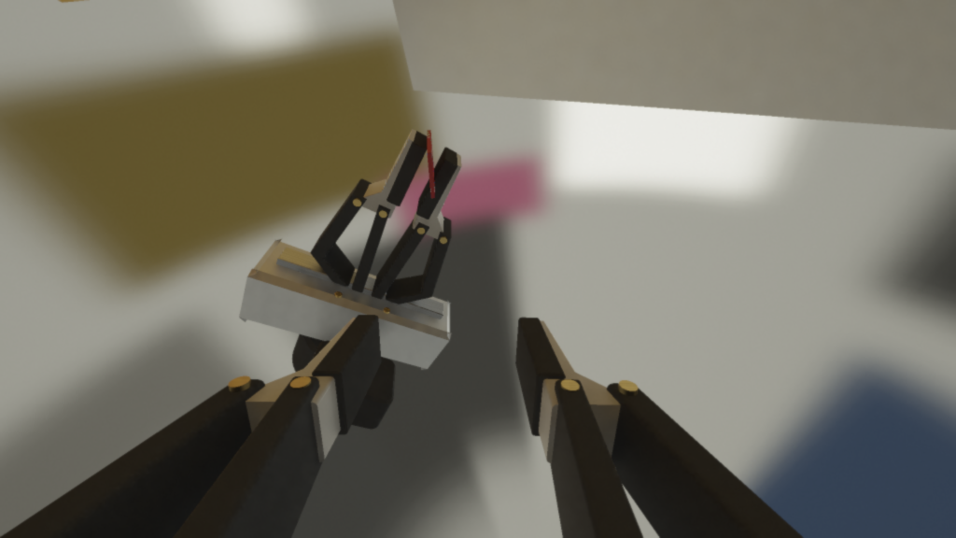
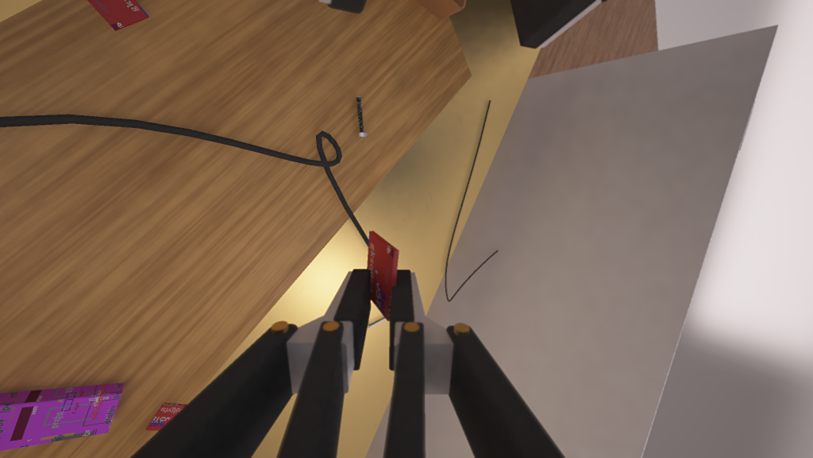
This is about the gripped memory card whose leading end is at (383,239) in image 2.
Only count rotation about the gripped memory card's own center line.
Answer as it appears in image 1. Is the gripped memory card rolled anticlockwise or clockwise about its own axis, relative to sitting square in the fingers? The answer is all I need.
Anticlockwise
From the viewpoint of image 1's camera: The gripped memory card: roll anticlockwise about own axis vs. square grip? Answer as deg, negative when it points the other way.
30
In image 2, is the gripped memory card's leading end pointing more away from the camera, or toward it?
Toward
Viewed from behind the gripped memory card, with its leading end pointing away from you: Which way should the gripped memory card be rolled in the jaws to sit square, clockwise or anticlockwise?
Anticlockwise
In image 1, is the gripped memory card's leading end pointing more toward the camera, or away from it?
Toward
